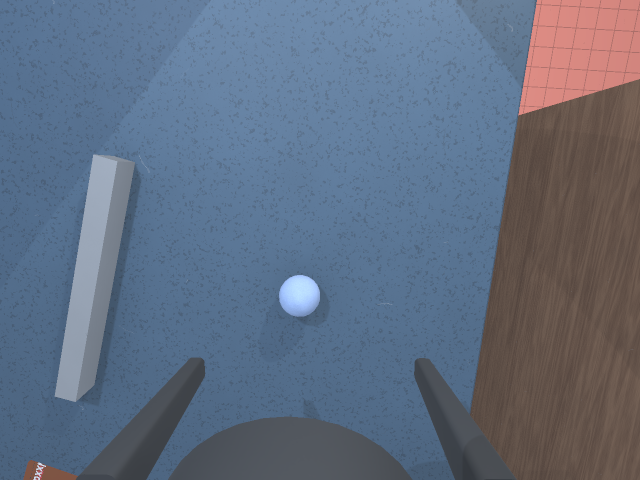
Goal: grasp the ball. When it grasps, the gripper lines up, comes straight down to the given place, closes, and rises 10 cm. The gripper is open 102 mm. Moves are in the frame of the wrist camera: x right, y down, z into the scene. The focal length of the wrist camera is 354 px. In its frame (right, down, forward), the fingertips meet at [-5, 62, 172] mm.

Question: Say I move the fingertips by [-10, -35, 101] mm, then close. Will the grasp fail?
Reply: Yes

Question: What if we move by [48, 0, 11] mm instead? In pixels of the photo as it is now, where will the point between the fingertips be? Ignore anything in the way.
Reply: [401, 359]

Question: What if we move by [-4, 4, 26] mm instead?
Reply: [302, 357]

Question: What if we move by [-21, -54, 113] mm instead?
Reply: [286, 249]

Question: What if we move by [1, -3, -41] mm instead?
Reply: [307, 398]
